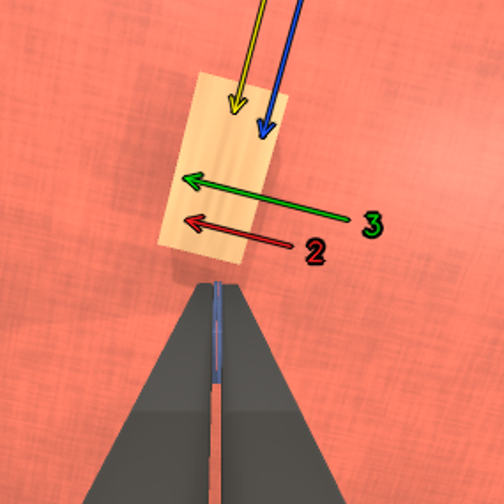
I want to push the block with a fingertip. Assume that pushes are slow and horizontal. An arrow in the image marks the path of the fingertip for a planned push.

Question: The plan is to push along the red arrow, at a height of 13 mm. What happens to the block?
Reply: It slides, and turns clockwise by about 45° (seen from above).
